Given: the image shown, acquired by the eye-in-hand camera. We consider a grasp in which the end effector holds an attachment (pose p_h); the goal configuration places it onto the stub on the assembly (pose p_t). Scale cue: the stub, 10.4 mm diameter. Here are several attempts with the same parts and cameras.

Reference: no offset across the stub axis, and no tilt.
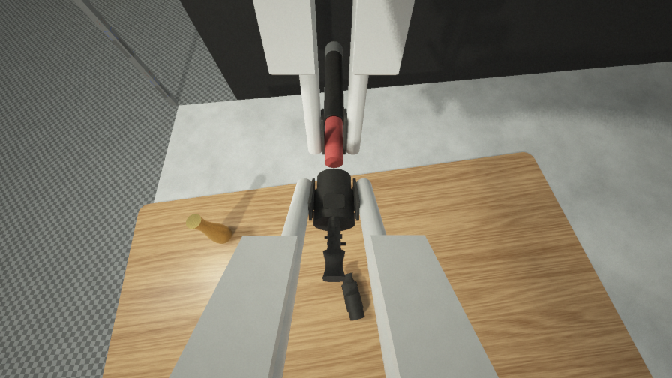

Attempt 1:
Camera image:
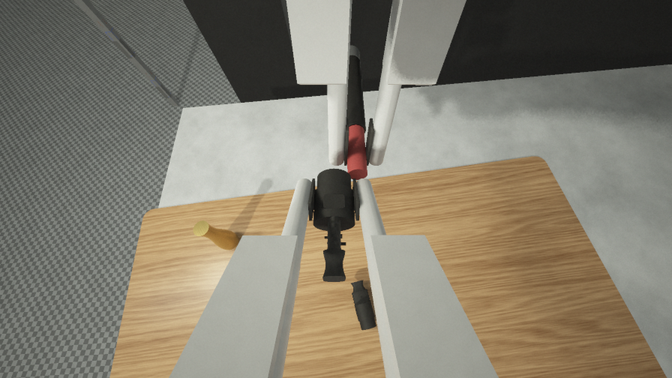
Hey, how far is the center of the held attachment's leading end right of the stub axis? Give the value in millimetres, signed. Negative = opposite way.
-12.4
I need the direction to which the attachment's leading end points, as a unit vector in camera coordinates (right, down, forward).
[-0.01, -0.87, 0.49]

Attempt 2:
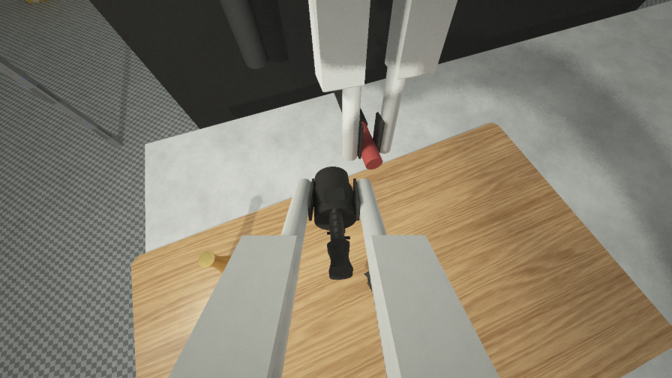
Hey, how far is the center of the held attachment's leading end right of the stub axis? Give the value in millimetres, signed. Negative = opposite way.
-24.8
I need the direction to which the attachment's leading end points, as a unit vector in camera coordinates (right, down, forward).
[-0.09, -0.79, 0.61]

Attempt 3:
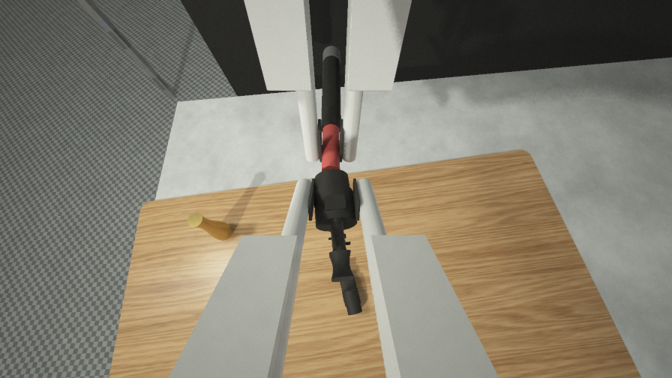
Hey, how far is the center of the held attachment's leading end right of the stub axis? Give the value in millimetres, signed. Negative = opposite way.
0.4
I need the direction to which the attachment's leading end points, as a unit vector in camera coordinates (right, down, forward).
[-0.10, -0.88, 0.46]

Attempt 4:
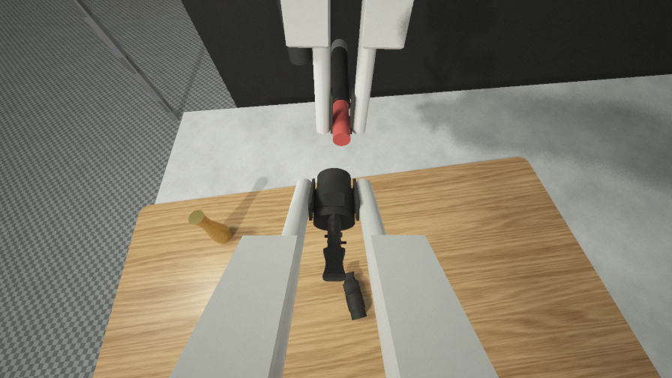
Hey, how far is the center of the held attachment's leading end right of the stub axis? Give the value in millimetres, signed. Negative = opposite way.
-4.5
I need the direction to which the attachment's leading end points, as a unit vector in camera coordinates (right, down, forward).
[-0.01, -0.85, 0.53]

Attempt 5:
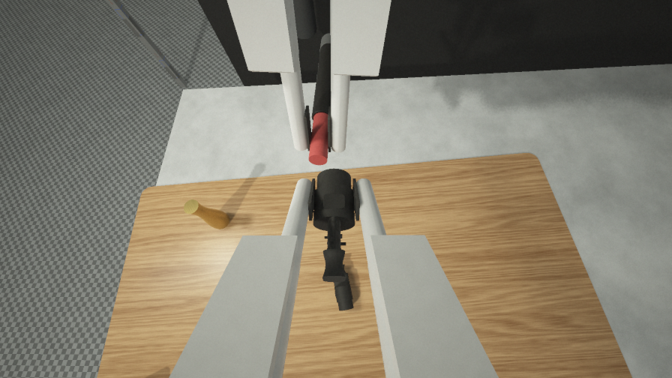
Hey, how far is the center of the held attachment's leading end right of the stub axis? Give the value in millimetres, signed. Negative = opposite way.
9.5
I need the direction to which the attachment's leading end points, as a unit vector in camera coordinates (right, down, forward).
[0.00, -0.87, 0.49]

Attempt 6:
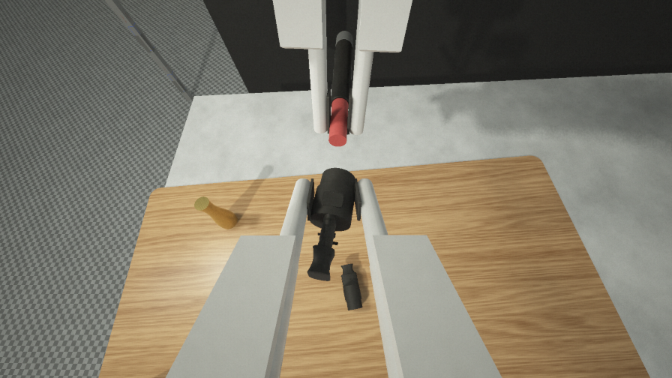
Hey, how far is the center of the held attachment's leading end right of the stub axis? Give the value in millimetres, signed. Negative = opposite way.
1.9
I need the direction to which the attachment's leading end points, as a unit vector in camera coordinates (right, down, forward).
[0.17, -0.84, 0.51]

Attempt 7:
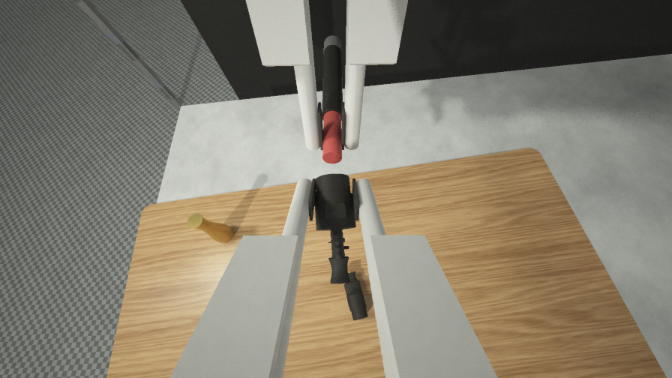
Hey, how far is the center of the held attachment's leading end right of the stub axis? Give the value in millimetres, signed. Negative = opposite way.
0.0
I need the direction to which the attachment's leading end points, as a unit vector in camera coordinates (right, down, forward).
[-0.08, -0.97, 0.22]
